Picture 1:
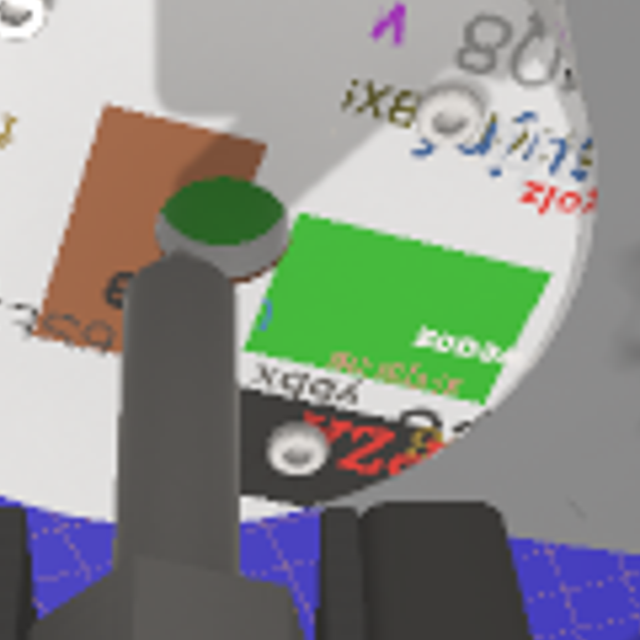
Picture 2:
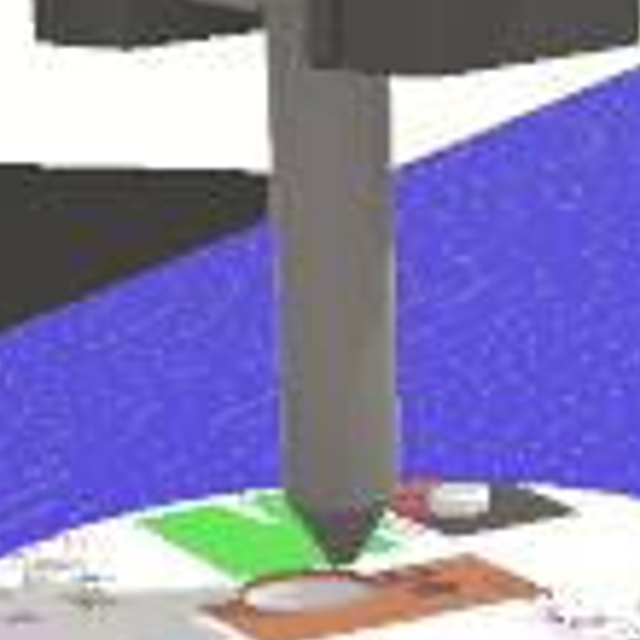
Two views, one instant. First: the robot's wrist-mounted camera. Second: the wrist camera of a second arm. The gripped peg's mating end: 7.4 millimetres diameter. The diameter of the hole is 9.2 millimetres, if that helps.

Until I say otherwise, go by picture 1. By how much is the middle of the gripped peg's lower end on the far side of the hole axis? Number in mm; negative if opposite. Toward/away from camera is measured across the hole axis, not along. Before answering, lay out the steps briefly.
Picture 1: tip at (181, 257), hole at (223, 232)
Picture 2: tip at (342, 563), hole at (307, 588)
Let g be the gap along the axis, d the offset away from picture 1's camera, and s the offset to the right in picture 1
s ≈ -2.8 mm
In picture 1 it looks 1.7 mm out along the axis: 0.62 g + 0.79 d + 0.01 s = 1.7
In picture 2 it looks 1.4 mm out along the axis: 0.96 g + 0.19 d + 0.21 s = 1.4
Solving: g = 1.9 mm, d = 0.7 mm
Answer: 0.7
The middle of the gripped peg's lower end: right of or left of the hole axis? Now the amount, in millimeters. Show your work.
Tip at (181, 257), hole at (223, 232)
Gap along the axis ≈ 2.0 mm
Pushed straight in, it lands at (181, 239)
Its miss has a component of 42.0 px left
Scale that way ≈ 14.93 px/mm
Offset = 42.0 / 14.93 = 2.8 mm
Answer: left, 2.8 mm
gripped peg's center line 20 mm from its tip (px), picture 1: (178, 469)
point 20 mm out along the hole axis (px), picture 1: (224, 438)
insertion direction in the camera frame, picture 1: [0.00, -0.72, 0.69]
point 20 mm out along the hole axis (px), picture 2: (296, 272)
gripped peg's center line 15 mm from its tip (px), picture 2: (335, 325)
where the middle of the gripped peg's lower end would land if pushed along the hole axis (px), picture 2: (343, 594)
